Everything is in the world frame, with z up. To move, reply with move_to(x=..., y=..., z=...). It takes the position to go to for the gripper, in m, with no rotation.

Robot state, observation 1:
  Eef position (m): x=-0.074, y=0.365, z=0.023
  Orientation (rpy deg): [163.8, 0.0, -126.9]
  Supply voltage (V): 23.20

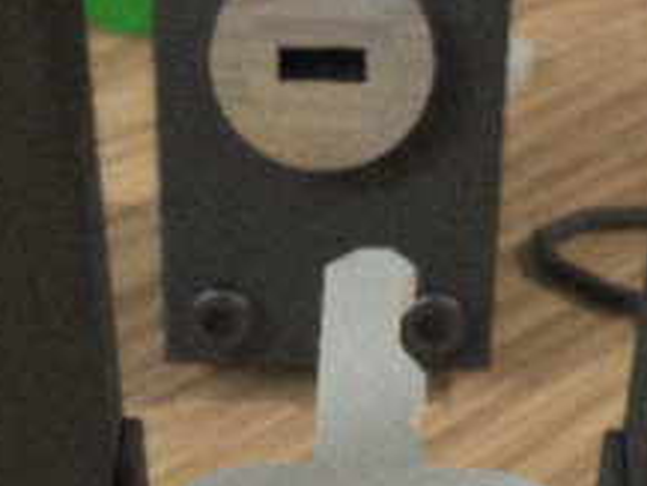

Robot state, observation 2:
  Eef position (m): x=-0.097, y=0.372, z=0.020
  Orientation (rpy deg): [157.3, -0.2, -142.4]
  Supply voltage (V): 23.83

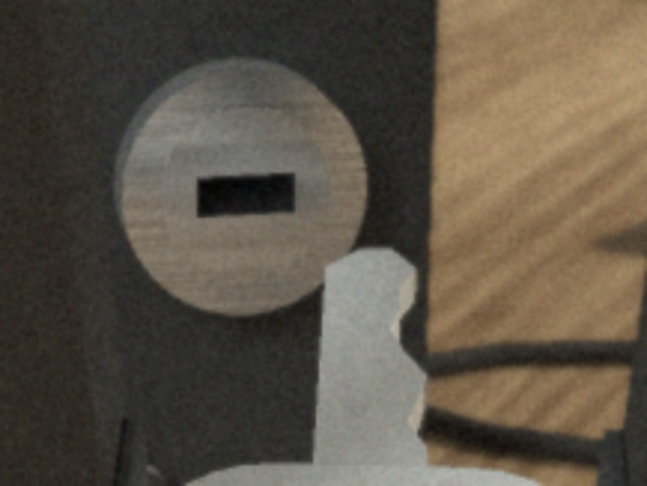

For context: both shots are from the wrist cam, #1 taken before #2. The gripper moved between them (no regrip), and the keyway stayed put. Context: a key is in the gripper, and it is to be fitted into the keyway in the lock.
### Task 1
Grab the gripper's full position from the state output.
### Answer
x=-0.097, y=0.372, z=0.020
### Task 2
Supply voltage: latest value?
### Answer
23.83 V
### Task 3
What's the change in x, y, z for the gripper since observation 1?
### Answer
x=-0.023, y=0.007, z=-0.003
